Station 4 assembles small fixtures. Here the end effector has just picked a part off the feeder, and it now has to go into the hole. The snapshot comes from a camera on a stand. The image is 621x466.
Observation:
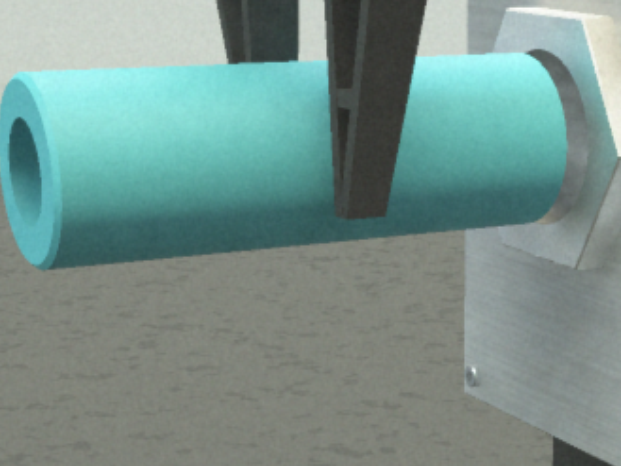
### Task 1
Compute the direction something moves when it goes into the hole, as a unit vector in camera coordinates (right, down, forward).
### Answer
[0.85, -0.15, 0.50]
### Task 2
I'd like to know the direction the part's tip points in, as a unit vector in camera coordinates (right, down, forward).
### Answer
[0.85, -0.15, 0.50]
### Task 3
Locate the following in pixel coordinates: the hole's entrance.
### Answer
(539, 137)
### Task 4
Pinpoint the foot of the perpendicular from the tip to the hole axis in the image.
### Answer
(520, 139)
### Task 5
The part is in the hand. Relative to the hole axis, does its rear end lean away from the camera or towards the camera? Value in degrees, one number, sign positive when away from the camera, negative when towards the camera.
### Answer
0
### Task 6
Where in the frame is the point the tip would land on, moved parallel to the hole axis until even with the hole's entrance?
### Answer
(539, 137)
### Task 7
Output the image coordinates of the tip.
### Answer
(520, 139)
